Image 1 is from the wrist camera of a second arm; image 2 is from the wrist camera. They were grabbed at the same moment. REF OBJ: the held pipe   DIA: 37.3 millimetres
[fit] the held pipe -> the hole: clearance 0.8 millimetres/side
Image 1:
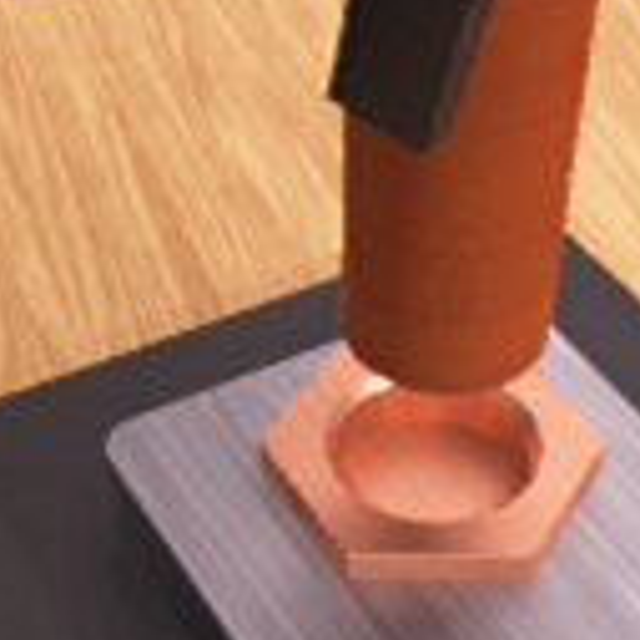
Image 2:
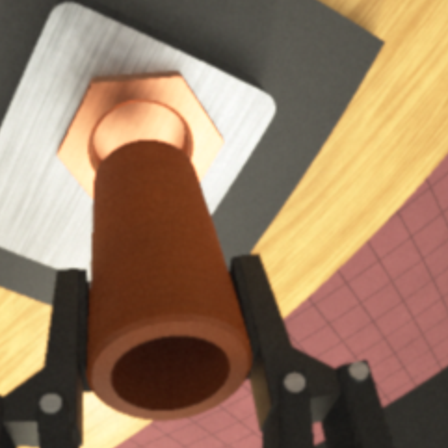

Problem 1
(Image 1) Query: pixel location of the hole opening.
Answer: (433, 440)
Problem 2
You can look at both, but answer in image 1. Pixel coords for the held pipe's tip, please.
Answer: (444, 324)
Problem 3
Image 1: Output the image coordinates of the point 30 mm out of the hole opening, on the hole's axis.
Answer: (443, 319)
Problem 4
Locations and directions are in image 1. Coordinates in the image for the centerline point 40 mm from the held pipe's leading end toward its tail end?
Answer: (460, 125)
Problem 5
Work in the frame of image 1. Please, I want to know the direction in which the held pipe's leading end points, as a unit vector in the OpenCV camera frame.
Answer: [-0.02, 0.64, 0.77]
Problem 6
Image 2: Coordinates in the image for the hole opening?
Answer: (141, 149)
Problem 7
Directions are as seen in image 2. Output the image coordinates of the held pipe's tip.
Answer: (145, 187)
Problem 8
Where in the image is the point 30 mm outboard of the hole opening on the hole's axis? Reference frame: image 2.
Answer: (146, 187)
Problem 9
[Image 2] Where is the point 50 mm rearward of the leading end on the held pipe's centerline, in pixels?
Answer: (158, 277)
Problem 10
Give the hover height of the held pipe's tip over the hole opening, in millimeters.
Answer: 29 mm
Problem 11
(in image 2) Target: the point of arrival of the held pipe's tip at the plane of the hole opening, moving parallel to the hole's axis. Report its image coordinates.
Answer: (140, 150)
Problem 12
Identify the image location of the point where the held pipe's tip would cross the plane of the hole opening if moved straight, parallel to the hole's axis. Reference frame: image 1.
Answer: (434, 442)
